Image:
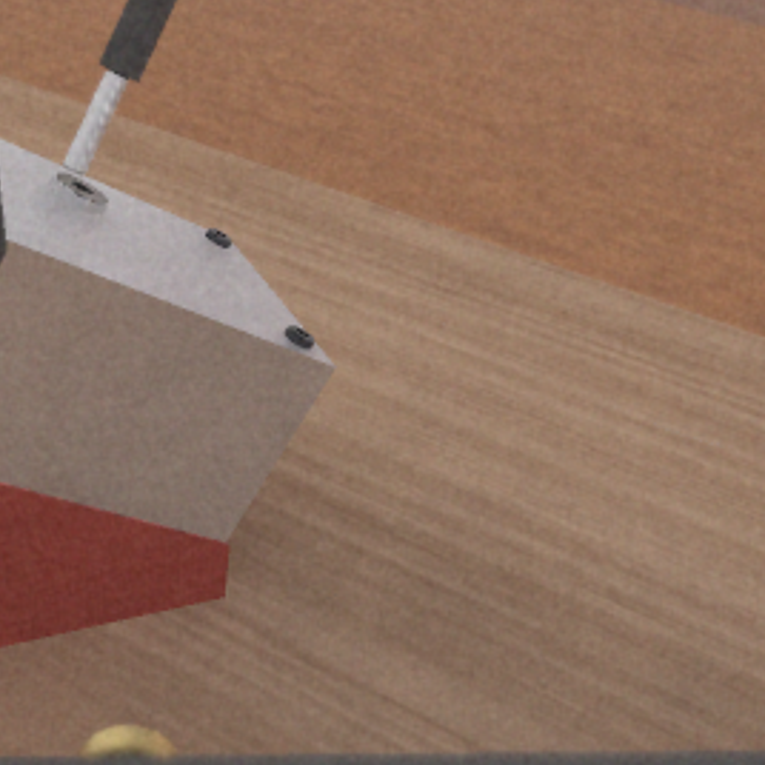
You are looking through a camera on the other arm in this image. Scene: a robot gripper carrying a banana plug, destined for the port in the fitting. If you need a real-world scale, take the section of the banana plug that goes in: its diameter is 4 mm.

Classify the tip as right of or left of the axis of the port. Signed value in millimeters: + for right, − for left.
-2.6
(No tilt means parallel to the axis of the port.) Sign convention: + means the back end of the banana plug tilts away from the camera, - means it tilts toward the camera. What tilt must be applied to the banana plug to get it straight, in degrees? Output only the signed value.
-12
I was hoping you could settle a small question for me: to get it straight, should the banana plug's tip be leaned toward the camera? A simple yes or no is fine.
No
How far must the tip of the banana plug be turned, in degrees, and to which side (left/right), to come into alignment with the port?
5 degrees, left
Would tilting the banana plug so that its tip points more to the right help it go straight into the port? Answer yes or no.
no
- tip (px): (72, 172)
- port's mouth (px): (82, 187)
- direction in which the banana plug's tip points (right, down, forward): [-0.41, 0.91, -0.05]
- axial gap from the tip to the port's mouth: 2.0 mm
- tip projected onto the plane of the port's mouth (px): (66, 182)
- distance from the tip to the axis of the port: 3.4 mm
